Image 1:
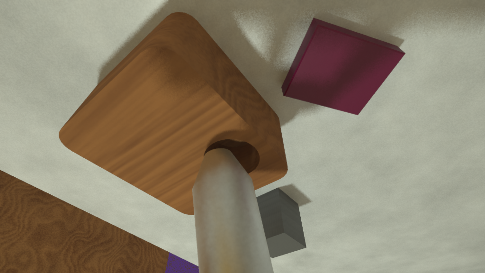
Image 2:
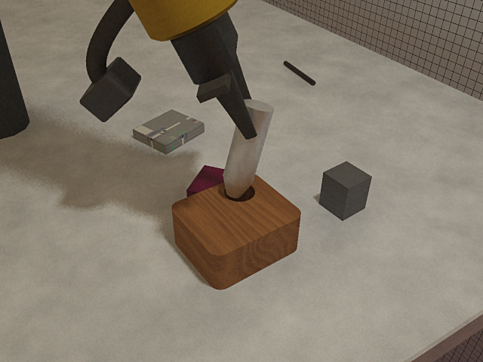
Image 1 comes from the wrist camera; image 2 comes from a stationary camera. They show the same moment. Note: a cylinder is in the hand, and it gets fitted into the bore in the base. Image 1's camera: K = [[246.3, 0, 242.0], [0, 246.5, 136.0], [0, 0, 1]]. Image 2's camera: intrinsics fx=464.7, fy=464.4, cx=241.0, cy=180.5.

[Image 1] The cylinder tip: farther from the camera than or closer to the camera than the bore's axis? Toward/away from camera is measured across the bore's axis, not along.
Closer
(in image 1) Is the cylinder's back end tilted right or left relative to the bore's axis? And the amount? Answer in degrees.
Right, 12°
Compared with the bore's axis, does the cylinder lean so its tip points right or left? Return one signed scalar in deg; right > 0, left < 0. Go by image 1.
-12
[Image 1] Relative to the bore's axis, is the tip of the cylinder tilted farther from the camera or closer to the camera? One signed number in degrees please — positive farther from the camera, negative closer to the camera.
-12
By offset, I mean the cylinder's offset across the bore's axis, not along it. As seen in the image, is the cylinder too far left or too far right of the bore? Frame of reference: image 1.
Too far left
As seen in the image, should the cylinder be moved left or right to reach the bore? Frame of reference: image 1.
Right
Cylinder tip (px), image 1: (217, 155)
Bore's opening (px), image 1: (231, 159)
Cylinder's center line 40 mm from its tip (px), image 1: (233, 251)
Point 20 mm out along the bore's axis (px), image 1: (230, 196)
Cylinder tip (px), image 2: (233, 194)
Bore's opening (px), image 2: (239, 191)
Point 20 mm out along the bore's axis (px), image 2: (239, 172)
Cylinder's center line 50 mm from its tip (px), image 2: (248, 138)
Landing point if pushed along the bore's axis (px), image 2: (233, 196)
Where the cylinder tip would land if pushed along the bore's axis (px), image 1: (218, 152)
